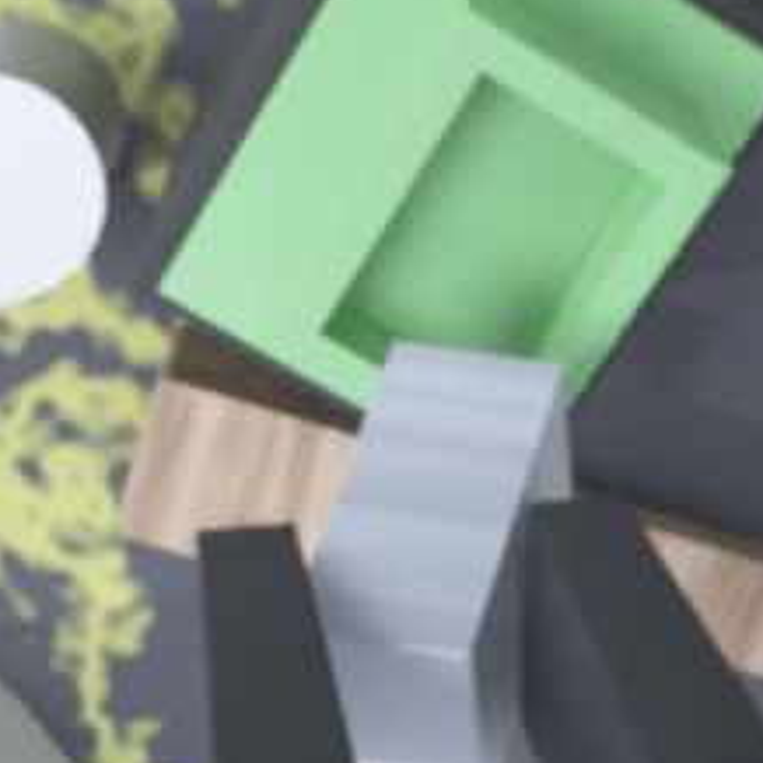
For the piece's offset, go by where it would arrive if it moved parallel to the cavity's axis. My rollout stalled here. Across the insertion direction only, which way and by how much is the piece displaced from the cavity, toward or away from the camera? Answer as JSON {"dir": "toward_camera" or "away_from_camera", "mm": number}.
{"dir": "away_from_camera", "mm": 14}
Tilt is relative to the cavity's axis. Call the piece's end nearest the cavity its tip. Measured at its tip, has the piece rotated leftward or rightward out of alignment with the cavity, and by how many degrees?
Rightward, 20°
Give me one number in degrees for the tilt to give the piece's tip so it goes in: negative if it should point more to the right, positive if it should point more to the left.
+20°
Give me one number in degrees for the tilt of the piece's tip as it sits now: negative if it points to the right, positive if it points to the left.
-20°
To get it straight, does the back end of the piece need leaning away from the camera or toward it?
Toward the camera
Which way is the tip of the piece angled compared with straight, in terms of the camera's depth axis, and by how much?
Toward the camera, 28°
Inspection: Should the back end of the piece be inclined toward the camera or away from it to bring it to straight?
The back end should be inclined 28° toward the camera.
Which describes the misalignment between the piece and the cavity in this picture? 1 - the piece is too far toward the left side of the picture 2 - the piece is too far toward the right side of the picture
1
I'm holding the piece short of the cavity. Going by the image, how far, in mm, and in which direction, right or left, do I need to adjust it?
2 mm, right
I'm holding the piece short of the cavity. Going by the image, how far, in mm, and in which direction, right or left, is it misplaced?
2 mm, left
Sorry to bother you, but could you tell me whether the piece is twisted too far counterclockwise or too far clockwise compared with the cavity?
Counterclockwise
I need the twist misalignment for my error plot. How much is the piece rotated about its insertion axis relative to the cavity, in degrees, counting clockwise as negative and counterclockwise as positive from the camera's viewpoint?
33°
